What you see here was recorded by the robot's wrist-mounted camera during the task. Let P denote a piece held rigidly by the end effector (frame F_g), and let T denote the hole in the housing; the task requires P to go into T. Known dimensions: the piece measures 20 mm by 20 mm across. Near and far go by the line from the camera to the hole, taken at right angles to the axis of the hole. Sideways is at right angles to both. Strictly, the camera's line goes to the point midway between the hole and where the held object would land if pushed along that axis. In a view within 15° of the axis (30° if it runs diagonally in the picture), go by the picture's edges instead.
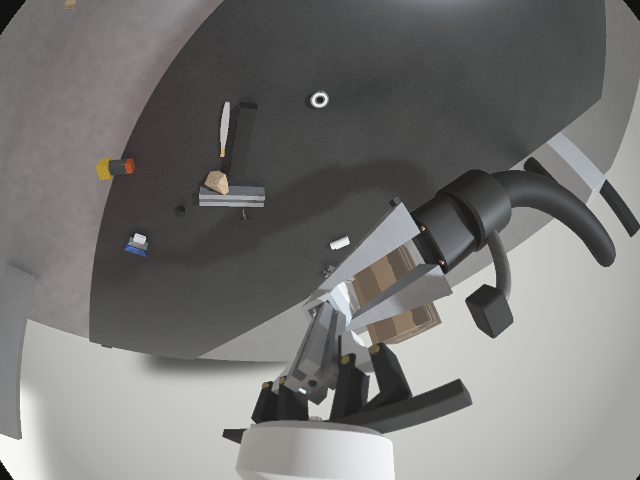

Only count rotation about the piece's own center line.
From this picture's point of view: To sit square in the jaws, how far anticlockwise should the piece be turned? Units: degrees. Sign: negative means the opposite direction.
-22
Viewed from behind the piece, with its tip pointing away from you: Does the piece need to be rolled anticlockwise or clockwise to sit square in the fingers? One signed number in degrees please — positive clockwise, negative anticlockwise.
22
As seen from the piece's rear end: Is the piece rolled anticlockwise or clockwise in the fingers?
Anticlockwise
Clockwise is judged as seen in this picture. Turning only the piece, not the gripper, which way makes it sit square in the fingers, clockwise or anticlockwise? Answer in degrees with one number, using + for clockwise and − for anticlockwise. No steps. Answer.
22
